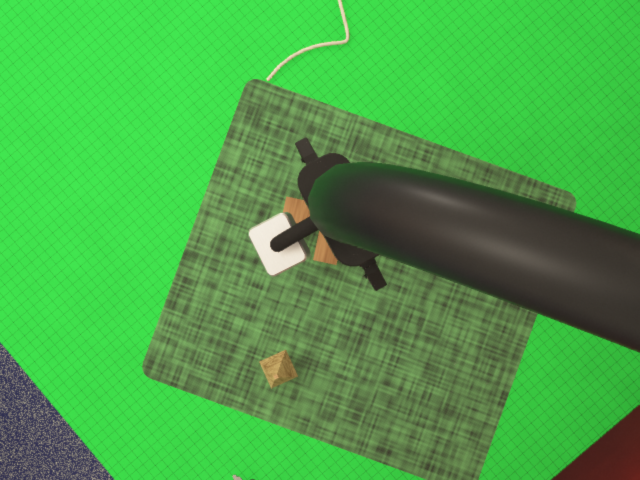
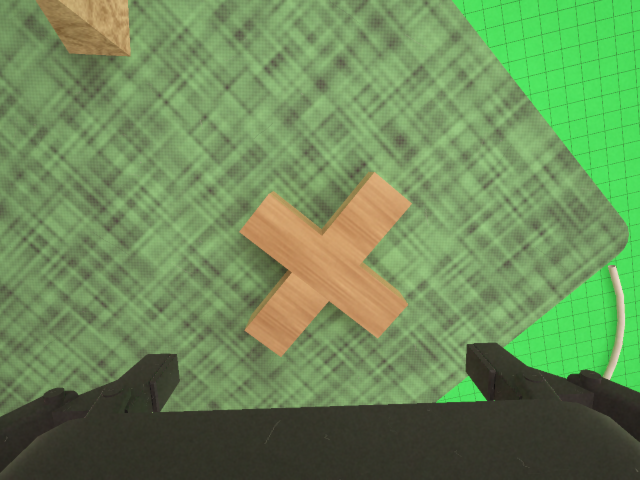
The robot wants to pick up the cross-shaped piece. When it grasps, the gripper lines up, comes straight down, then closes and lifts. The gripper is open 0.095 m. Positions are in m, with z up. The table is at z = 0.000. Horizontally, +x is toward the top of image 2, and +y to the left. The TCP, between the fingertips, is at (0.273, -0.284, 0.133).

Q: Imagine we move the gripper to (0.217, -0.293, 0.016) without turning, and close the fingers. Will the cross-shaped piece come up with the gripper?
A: No.
